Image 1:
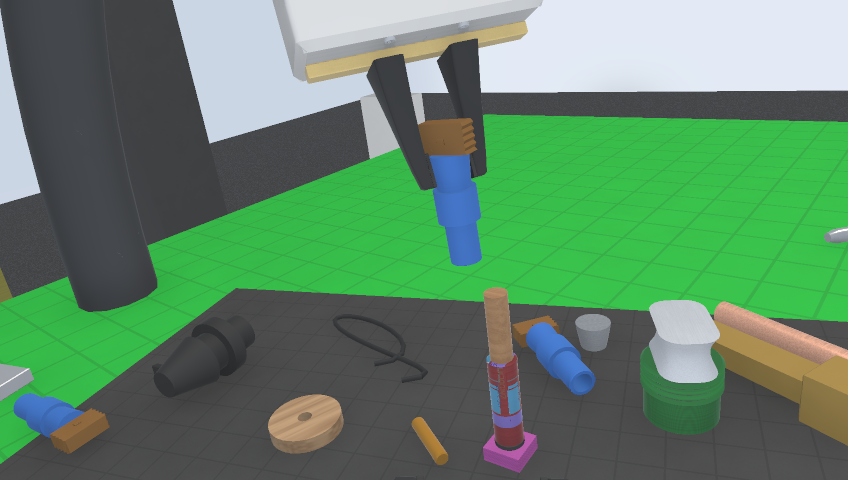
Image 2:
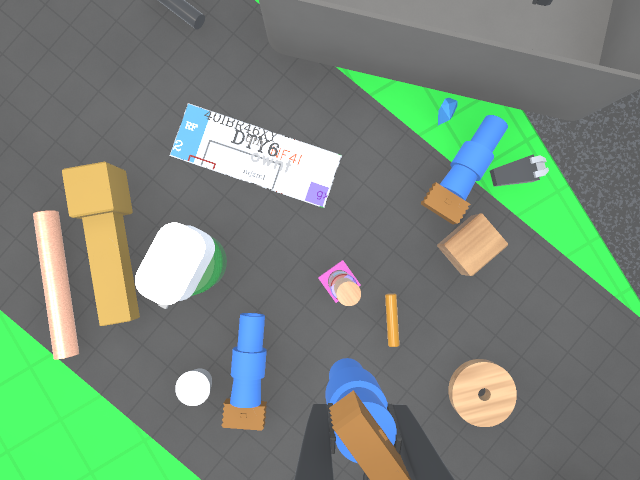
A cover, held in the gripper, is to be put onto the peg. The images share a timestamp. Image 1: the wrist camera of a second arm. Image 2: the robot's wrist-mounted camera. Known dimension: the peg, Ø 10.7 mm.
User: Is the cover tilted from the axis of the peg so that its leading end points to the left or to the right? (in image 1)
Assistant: Right
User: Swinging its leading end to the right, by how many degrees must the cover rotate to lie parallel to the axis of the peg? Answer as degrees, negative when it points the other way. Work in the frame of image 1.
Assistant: -3
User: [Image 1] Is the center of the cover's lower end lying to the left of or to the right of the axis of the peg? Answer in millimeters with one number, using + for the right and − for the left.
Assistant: -12
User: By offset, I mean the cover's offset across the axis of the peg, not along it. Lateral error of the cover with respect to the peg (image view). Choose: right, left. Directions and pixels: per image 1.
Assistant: Left
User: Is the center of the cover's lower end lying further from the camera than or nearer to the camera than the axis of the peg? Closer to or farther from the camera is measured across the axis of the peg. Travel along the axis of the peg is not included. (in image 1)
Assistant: Further
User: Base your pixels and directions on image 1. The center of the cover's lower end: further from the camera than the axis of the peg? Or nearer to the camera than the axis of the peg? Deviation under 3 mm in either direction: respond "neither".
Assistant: Further
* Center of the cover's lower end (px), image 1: (466, 259)
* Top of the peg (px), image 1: (495, 292)
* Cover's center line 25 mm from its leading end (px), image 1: (458, 211)
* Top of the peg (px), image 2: (348, 293)
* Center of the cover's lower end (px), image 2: (346, 375)
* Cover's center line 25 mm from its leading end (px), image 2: (353, 397)
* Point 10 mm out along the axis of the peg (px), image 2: (350, 296)
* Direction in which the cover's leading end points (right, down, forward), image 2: [-0.04, -0.01, 1.00]
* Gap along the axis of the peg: 3 mm
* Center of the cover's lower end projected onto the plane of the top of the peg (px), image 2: (346, 374)
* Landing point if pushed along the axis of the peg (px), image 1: (467, 264)
